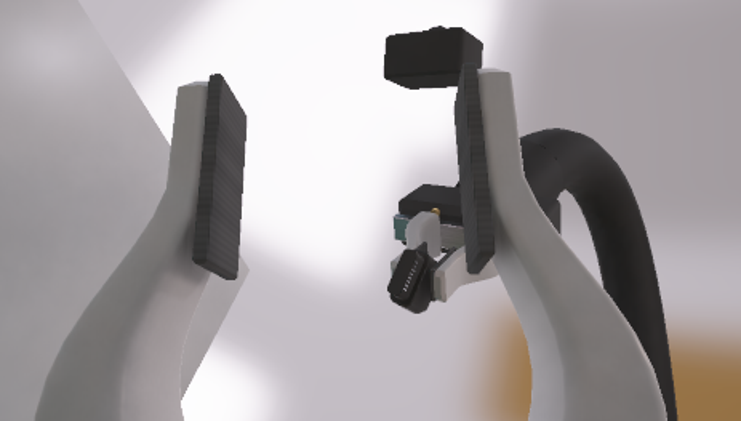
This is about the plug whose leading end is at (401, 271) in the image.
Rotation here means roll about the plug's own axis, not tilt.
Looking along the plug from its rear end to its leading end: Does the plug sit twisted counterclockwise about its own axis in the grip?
yes

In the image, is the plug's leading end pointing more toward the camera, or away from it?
toward

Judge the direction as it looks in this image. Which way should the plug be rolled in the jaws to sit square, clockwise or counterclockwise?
counterclockwise

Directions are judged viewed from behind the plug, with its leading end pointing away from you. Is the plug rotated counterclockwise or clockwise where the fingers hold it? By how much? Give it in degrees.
10 deg counterclockwise

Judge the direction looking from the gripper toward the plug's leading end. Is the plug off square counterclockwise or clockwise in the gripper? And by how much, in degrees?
10 deg counterclockwise
